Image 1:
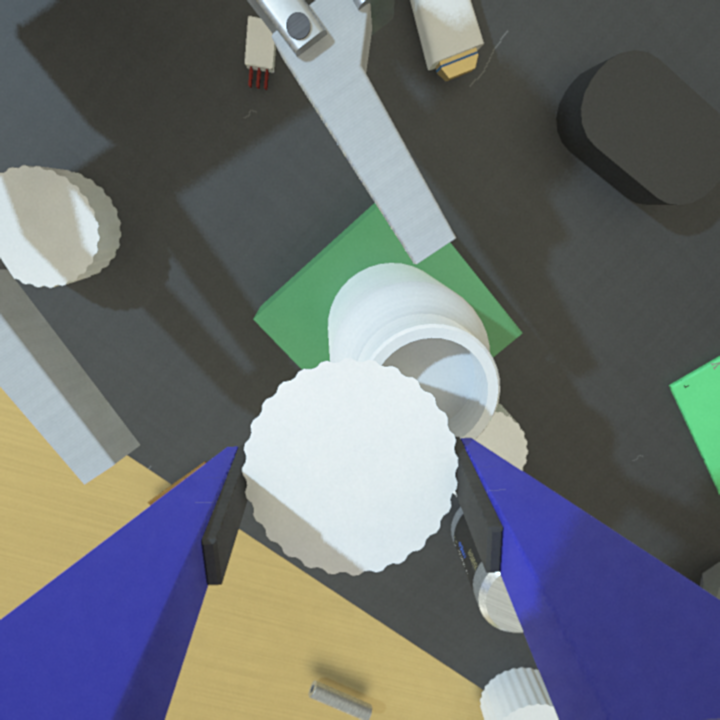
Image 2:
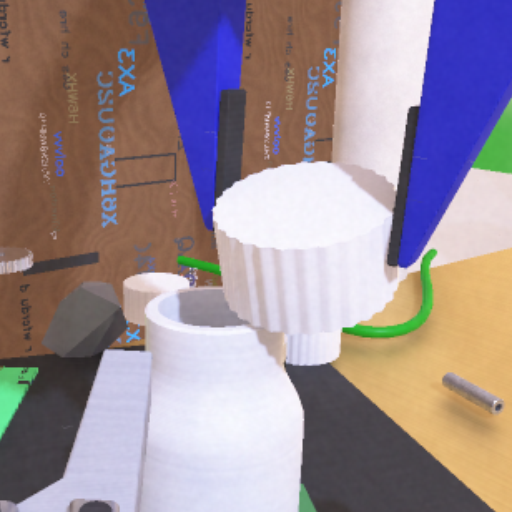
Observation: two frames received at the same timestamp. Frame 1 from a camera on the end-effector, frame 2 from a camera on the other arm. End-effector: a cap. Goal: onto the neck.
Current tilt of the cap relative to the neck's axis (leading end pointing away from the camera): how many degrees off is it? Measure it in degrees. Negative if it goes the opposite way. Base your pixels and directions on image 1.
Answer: +17.3
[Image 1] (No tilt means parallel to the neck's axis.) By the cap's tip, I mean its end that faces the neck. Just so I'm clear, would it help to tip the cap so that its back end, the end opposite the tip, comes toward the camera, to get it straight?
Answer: No
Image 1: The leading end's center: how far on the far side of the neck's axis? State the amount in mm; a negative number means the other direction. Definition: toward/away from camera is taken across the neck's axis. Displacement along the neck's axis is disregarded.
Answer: +3.6
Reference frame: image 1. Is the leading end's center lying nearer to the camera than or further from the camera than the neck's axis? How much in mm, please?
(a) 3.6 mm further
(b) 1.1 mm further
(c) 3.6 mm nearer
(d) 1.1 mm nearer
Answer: a
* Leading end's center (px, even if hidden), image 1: [348, 450]
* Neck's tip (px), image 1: [430, 395]
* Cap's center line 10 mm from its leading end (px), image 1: [350, 457]
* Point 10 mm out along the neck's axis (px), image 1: [440, 412]
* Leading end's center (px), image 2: [309, 282]
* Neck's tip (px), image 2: [215, 306]
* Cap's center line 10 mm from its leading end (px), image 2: [306, 242]
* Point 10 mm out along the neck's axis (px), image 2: [215, 263]
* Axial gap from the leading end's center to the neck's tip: 6.4 mm
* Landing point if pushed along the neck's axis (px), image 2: [307, 310]
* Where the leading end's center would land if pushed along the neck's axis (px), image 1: [347, 437]
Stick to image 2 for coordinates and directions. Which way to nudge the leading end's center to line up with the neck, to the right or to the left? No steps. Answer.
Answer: Left
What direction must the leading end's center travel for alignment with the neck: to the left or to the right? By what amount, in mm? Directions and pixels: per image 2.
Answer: 20.2 mm left
